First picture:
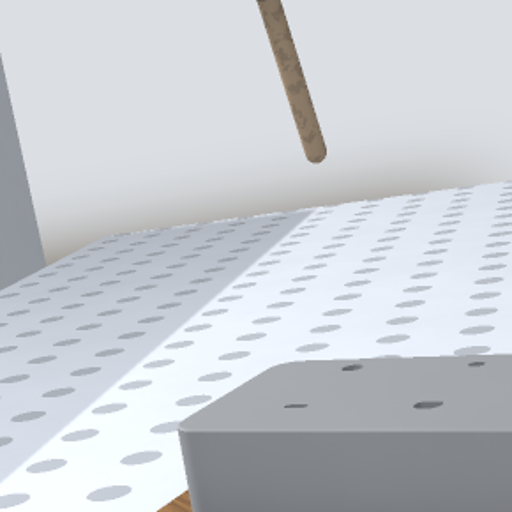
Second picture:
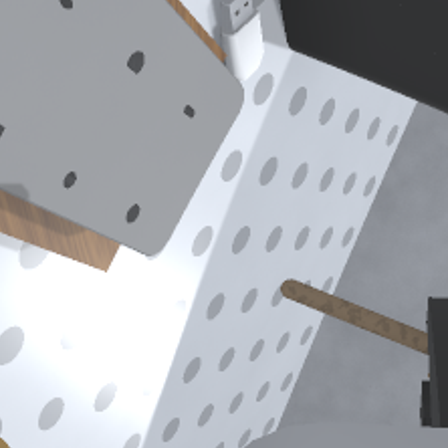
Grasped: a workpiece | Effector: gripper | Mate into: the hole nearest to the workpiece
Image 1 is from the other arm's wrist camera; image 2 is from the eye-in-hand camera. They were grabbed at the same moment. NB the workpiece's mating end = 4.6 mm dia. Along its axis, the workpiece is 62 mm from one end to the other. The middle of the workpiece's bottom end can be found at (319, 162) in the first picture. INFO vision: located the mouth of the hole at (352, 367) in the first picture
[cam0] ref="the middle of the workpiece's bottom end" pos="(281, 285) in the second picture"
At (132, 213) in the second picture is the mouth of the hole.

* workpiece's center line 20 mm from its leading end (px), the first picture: (289, 65)
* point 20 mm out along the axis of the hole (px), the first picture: (342, 279)
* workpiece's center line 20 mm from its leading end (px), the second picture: (360, 317)
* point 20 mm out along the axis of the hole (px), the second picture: (193, 245)
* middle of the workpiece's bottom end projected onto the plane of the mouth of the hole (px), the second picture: (138, 209)
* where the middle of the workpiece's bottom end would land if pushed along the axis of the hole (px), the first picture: (344, 369)
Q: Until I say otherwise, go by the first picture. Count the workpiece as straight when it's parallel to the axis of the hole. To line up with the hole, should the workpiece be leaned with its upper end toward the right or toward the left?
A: Its upper end should be leaned toward the right.
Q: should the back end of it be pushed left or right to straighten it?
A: right
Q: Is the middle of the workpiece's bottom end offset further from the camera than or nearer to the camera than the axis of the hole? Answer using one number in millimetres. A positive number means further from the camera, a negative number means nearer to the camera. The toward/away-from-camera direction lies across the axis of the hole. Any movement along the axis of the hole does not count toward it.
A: -0.8
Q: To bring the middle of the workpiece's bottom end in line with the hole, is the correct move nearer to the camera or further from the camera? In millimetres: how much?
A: further, 0.8 mm
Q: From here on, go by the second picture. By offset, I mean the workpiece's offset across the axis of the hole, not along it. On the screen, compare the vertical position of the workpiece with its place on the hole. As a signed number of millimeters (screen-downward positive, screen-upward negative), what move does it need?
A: +1.5 mm
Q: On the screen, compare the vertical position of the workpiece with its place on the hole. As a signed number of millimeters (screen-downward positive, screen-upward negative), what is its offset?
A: -1.5 mm
